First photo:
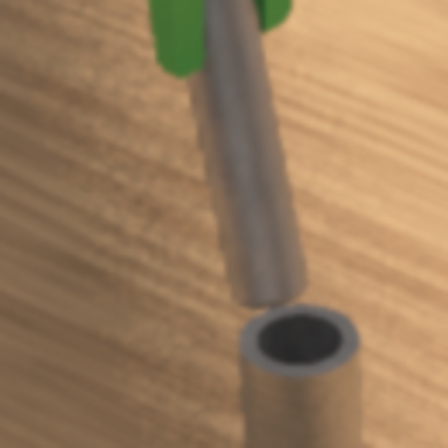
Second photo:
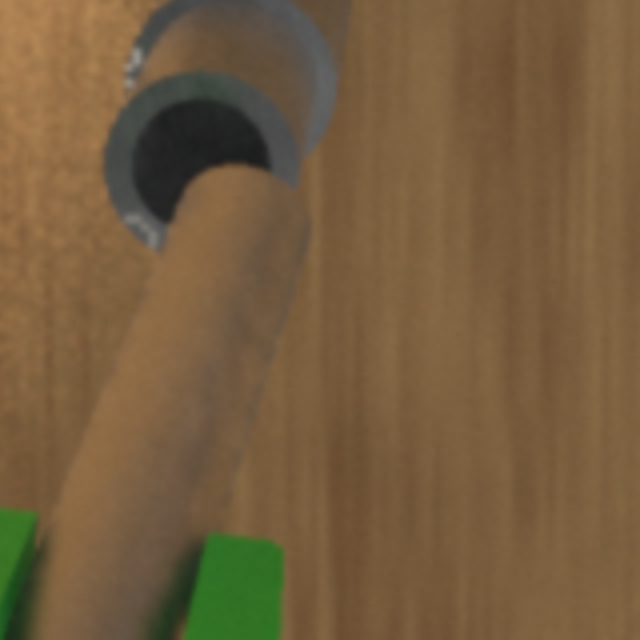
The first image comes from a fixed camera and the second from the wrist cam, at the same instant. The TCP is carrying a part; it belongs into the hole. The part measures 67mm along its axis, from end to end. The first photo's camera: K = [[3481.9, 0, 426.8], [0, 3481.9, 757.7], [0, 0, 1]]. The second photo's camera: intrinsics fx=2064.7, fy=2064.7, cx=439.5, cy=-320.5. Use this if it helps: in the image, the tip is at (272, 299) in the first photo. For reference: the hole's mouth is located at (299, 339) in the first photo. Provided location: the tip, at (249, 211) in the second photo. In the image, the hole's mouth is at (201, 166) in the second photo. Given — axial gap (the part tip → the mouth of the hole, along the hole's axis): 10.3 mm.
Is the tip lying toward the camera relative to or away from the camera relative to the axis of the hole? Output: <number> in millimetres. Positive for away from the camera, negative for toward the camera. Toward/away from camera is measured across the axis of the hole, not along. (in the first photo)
-3.9
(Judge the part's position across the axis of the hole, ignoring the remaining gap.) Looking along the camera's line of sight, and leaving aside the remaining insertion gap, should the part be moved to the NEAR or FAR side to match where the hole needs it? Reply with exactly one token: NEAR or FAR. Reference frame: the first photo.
FAR
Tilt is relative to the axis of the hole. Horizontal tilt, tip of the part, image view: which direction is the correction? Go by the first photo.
Left
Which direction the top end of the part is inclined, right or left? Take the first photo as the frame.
It is inclined to the left.
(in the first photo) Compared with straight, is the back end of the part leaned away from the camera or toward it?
Away from the camera
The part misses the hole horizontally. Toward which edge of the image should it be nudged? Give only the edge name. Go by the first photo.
right
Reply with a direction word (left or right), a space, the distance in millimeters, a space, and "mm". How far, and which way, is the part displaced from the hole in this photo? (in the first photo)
left 3.8 mm
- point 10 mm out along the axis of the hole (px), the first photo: (298, 284)
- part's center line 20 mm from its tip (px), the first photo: (245, 167)
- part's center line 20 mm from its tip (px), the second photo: (190, 373)
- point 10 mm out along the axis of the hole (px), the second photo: (187, 203)
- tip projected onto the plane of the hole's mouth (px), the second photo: (259, 172)
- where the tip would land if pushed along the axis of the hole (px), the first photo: (274, 356)
